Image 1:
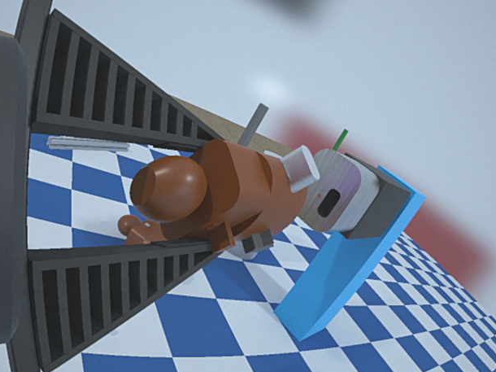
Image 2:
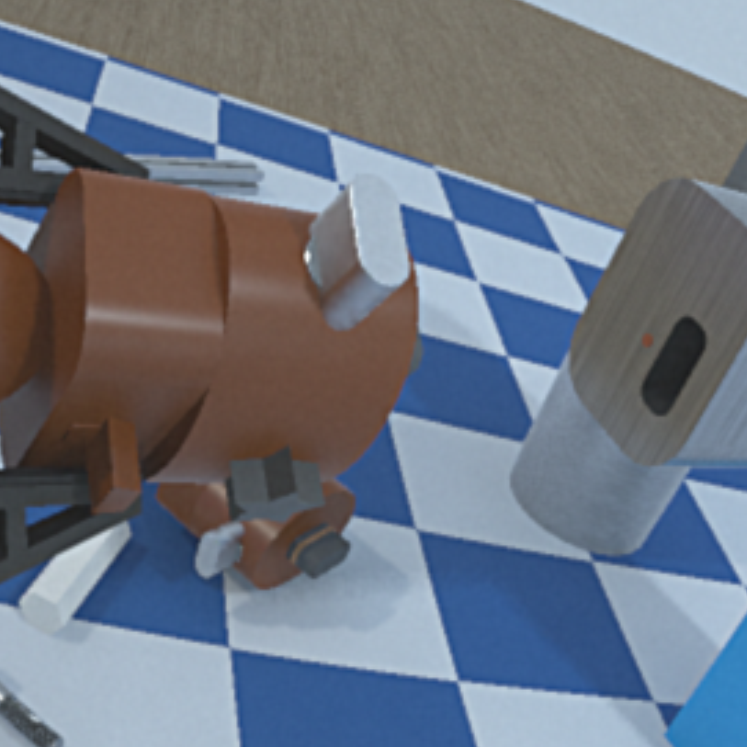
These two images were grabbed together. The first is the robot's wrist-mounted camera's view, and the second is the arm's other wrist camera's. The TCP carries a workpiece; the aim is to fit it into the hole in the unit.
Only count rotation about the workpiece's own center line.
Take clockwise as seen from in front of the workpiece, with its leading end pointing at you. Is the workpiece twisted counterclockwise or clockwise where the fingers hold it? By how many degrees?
26° clockwise
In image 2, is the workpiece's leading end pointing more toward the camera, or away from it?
away
